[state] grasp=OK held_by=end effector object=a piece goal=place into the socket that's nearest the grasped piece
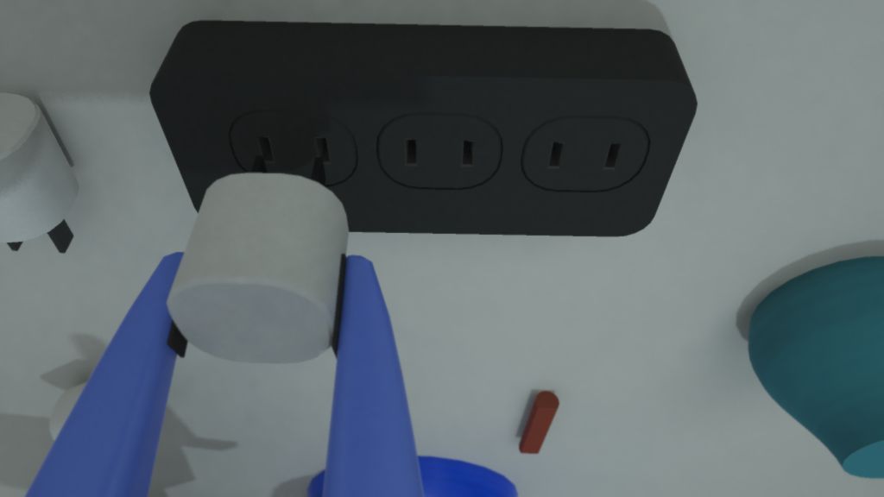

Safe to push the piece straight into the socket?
Yes. It's lined up and straight, so guide it straight in.

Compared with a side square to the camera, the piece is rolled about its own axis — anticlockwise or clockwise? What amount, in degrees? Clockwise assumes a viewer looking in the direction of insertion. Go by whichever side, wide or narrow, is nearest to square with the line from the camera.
19° anticlockwise

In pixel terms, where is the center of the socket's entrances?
(294, 150)

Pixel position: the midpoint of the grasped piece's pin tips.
(291, 166)

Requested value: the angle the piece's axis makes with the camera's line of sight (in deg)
44

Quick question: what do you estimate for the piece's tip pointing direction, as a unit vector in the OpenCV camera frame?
[0.01, -0.76, 0.64]

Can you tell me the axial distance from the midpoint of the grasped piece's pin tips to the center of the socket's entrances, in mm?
5.1

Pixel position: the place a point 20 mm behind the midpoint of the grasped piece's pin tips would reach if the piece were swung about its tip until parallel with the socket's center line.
(275, 235)

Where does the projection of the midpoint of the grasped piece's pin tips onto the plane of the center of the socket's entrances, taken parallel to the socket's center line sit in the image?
(295, 150)
